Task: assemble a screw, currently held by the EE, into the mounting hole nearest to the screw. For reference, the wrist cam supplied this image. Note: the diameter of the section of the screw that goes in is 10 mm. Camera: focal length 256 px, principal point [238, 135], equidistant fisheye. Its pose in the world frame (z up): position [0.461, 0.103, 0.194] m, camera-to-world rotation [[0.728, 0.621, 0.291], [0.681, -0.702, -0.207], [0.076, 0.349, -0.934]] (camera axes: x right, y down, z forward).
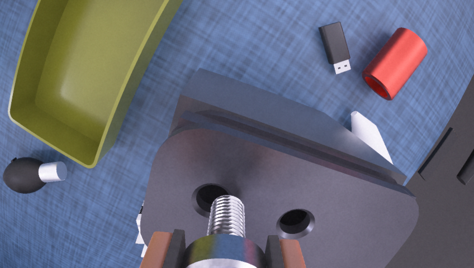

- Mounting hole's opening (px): [212, 201]
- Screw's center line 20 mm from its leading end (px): [225, 254]
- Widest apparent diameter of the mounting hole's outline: 34 px
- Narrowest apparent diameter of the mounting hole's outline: 28 px
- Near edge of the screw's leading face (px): [229, 194]
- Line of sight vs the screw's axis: 35°
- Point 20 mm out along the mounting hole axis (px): [206, 244]
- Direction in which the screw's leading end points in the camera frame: [0.00, -0.32, 0.95]
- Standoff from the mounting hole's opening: 4.1 mm
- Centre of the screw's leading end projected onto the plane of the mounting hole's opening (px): [228, 200]

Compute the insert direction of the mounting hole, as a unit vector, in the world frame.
[0.07, 0.03, -1.00]

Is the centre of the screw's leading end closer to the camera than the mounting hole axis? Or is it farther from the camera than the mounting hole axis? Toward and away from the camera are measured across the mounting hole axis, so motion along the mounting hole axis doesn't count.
Closer

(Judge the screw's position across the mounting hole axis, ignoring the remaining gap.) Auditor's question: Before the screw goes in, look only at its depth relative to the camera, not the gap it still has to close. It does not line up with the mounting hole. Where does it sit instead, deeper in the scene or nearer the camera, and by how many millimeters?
Nearer the camera, 1.2 mm

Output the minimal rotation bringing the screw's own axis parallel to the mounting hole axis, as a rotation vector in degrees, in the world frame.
[0, 0, 0]
